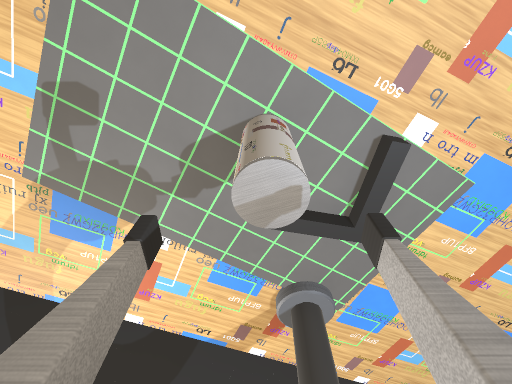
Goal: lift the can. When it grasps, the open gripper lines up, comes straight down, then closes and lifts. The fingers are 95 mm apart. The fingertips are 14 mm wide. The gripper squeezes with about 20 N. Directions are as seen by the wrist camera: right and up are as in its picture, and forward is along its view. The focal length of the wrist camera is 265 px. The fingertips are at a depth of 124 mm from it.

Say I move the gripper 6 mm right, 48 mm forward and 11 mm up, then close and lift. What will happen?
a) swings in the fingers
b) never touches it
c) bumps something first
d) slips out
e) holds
b

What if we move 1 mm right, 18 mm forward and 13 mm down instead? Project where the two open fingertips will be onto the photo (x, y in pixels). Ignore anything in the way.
[174, 247] and [351, 246]

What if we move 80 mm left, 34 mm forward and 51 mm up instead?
[47, 136] and [205, 134]

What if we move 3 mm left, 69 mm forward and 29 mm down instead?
[190, 256] and [320, 255]

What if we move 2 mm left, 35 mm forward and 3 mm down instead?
[178, 225] and [336, 224]
